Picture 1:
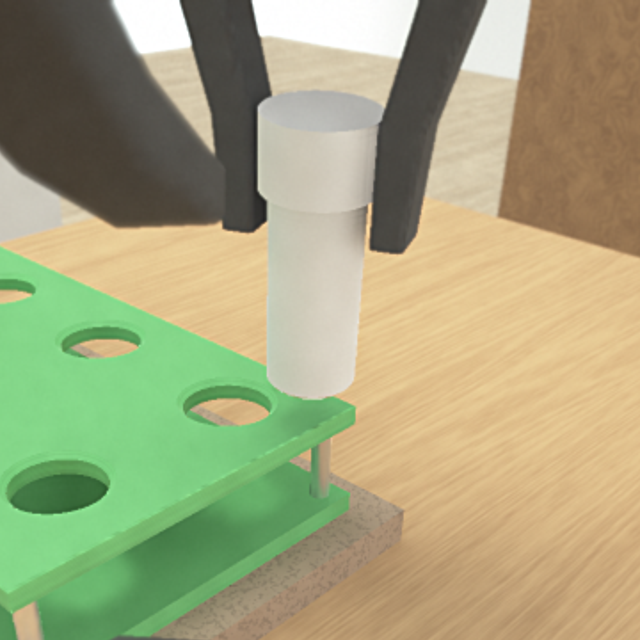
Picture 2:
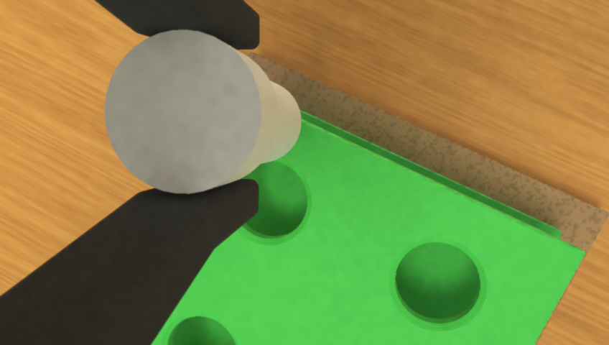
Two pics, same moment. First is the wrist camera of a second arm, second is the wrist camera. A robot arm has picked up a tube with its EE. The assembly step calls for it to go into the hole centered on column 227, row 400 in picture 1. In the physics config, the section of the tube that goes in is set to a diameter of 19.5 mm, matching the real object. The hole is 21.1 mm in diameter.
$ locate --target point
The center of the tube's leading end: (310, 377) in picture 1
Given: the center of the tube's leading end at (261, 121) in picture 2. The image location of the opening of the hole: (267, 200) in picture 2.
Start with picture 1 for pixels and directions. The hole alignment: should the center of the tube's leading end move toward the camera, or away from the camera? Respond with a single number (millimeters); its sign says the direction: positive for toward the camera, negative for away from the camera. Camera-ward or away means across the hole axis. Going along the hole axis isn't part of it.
-8.8
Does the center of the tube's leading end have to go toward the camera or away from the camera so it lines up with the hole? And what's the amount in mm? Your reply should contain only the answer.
away, 8.8 mm
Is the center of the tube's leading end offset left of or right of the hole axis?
right
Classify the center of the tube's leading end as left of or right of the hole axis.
right
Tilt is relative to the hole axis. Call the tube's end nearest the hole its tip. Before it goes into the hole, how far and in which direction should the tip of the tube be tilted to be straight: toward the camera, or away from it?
5° toward the camera
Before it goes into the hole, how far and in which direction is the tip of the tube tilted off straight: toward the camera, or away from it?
5° away from the camera
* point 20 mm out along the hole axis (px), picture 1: (225, 321)
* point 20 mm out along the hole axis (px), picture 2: (243, 212)
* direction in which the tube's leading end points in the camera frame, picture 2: [0.14, -0.07, 0.99]
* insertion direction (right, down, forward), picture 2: [0.22, -0.10, 0.97]
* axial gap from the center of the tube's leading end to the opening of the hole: 10.9 mm
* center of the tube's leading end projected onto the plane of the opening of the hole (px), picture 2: (273, 121)
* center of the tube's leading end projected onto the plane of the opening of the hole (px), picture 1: (308, 420)
